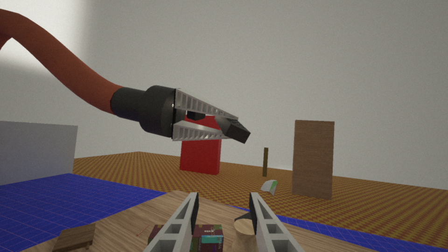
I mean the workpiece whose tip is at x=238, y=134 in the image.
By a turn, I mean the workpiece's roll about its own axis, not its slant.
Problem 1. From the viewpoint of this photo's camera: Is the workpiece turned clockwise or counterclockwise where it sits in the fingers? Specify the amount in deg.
Clockwise, 19°
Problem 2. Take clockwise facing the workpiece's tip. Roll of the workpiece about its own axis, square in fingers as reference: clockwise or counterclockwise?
Clockwise
